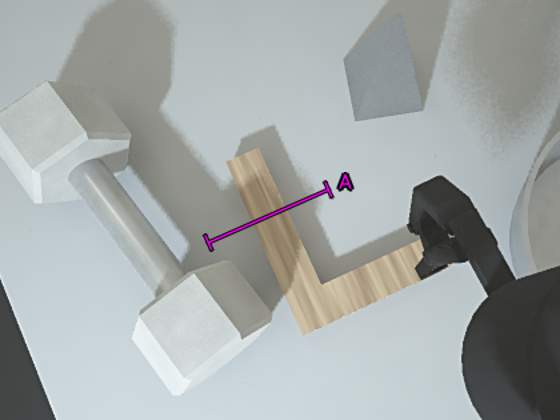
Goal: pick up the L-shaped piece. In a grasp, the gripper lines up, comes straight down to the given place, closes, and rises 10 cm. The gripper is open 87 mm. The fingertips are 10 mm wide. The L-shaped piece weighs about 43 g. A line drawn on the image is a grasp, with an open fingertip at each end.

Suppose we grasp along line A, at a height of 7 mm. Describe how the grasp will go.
It's held firmly, and lifts cleanly.
